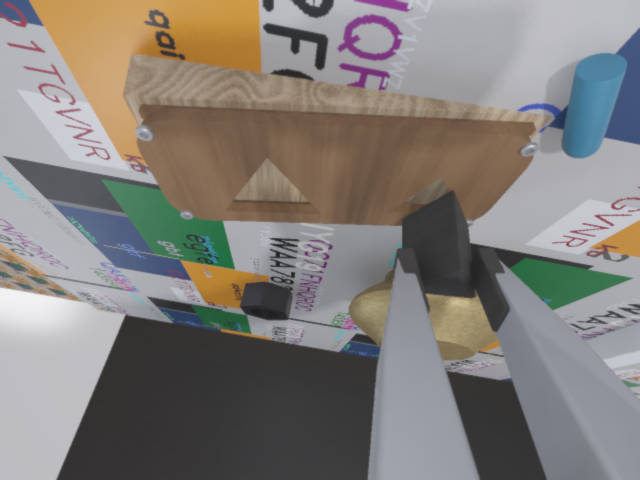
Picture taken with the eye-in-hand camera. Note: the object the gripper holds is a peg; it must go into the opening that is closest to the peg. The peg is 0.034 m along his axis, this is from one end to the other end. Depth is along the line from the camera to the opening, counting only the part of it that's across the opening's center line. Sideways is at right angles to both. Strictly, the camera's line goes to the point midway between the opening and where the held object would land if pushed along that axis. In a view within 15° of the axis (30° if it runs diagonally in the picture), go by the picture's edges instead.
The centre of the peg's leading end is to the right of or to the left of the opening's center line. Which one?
right
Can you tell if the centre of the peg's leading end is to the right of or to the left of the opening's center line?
right
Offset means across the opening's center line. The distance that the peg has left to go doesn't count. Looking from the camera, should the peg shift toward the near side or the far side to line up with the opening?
Near side
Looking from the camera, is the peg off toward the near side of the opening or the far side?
Far side
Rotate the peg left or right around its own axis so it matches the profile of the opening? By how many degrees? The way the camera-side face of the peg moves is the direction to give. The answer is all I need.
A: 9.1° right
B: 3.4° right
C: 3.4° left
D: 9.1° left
B
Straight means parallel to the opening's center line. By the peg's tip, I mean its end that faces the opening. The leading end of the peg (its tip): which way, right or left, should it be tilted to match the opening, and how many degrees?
Left, 5.7°
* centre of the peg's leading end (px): (440, 210)
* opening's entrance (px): (427, 202)
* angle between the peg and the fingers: 20.4°
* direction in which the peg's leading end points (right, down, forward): [0.11, -0.87, 0.48]
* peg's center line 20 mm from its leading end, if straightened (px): (448, 254)
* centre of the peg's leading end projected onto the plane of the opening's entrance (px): (439, 207)
